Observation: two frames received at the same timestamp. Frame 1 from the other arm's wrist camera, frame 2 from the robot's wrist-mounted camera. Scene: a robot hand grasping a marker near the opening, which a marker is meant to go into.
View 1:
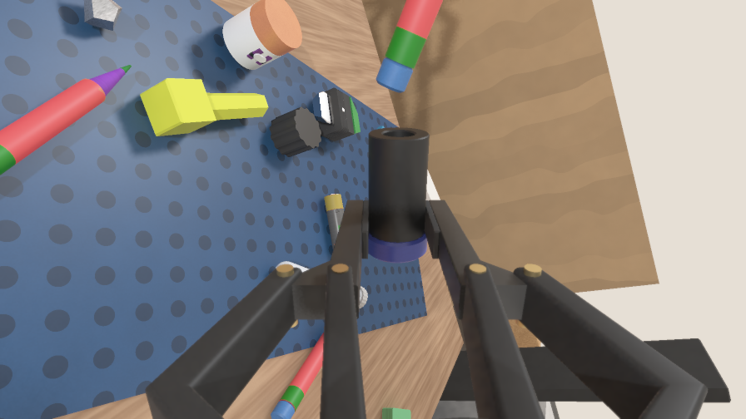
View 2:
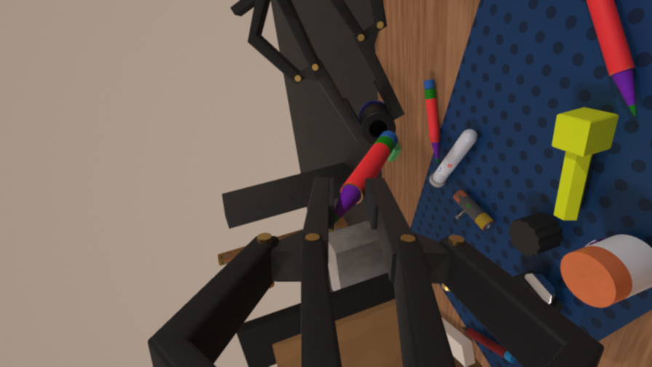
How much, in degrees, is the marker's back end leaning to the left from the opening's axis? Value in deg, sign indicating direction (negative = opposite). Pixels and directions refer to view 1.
-22
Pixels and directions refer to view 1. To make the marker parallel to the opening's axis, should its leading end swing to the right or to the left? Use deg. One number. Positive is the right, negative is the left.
22
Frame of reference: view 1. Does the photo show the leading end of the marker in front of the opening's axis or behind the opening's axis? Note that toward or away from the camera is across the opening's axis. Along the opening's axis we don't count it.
behind
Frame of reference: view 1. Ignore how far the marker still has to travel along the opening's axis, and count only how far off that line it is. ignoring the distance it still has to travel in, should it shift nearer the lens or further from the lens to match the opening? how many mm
nearer the lens, 4.9 mm
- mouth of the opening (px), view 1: (398, 133)
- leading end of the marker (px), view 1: (389, 87)
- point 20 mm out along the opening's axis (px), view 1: (400, 77)
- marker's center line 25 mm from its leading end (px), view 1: (416, 19)
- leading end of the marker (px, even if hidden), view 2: (389, 138)
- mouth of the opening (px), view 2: (378, 129)
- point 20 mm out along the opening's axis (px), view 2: (380, 136)
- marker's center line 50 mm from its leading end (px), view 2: (364, 175)
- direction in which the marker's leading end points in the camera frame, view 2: [0.40, -0.48, 0.78]
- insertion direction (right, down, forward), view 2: [0.08, -0.36, 0.93]
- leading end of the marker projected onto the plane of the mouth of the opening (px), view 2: (387, 133)
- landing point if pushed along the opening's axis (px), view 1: (388, 130)
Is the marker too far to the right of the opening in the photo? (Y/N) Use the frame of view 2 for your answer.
Y
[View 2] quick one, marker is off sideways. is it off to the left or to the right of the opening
to the right
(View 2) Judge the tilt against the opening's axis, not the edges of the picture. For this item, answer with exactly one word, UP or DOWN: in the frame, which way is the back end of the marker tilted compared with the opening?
DOWN
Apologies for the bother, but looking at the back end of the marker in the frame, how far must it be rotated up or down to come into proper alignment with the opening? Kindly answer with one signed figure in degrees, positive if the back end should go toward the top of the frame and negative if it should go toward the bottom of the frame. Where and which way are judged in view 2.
+10°
